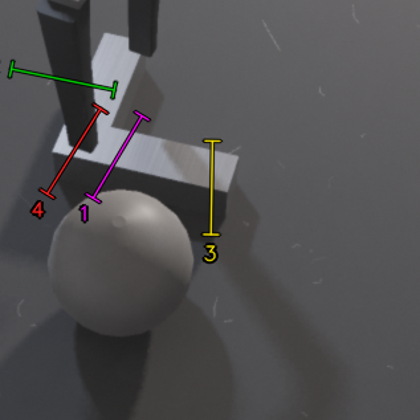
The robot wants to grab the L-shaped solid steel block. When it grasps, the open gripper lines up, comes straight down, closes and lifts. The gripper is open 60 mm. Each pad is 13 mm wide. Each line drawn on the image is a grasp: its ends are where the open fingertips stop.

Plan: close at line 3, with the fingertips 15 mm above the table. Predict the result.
It swings in the fingers, since they grip too far from its center of mass.
